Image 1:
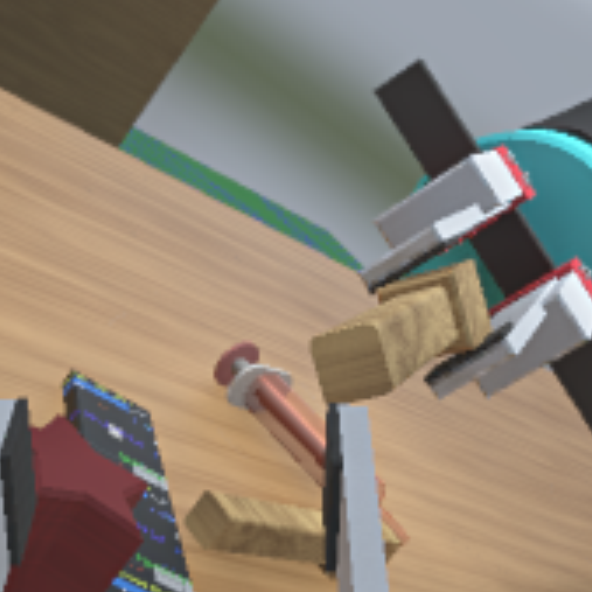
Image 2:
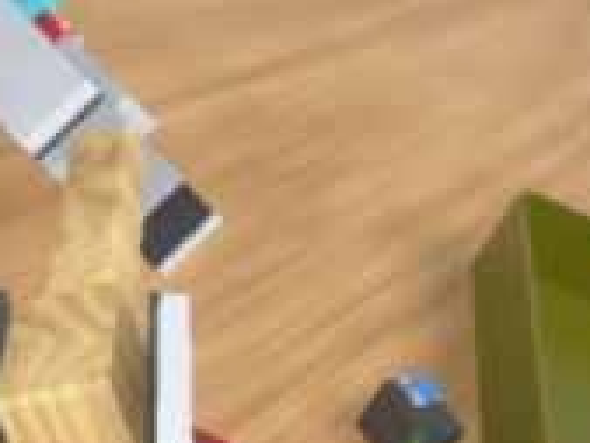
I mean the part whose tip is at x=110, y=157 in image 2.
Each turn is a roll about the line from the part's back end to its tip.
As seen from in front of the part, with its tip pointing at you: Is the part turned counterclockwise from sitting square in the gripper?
No
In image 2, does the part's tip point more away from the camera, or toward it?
Away
